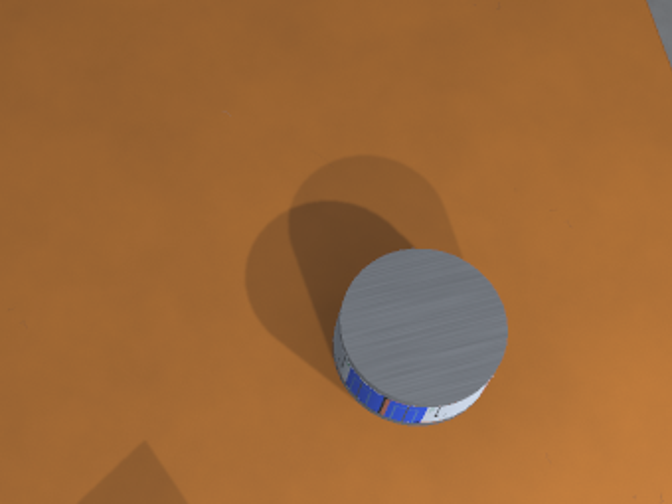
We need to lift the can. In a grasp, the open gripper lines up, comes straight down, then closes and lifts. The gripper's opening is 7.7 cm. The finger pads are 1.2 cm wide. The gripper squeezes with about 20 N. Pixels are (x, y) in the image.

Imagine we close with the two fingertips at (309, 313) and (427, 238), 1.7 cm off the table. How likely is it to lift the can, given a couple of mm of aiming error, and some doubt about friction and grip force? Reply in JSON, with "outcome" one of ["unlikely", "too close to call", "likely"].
{"outcome": "unlikely"}
